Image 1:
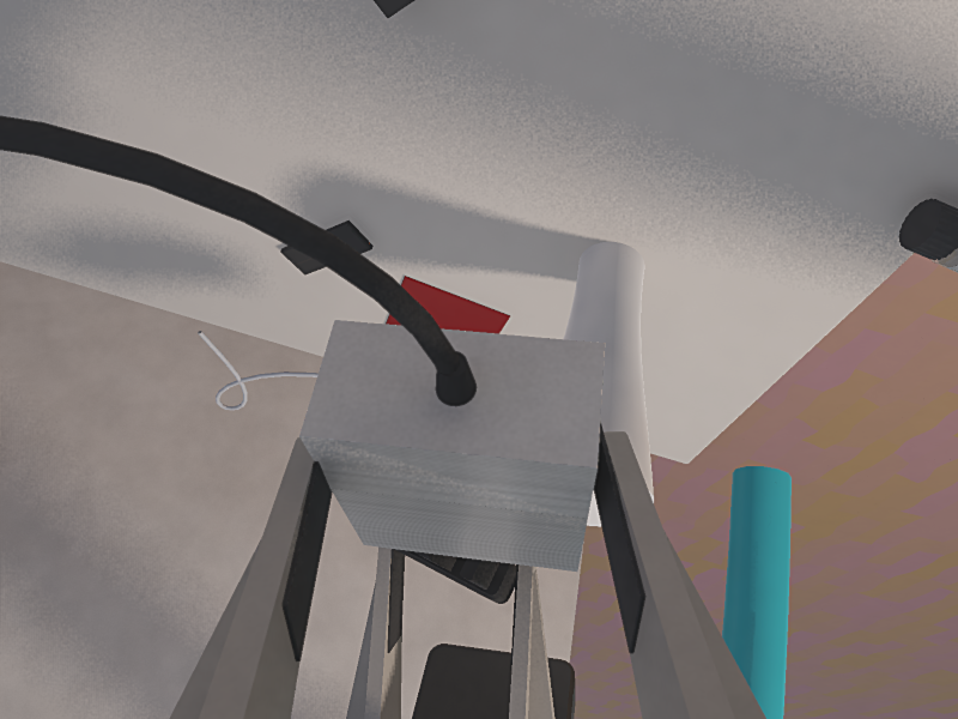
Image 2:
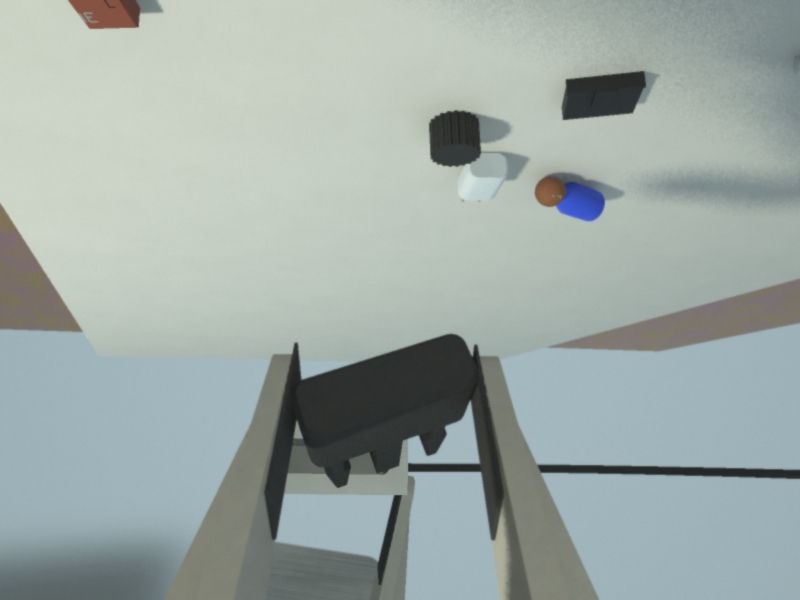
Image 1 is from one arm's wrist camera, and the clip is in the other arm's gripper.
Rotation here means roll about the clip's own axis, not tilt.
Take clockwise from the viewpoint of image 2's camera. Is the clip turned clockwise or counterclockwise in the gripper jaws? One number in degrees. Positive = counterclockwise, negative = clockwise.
20

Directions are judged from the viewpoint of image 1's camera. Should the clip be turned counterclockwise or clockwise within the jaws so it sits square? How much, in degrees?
Counterclockwise, 20°

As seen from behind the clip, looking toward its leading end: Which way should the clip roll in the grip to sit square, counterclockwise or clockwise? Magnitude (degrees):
Clockwise, 20°

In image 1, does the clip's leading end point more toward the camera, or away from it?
Toward
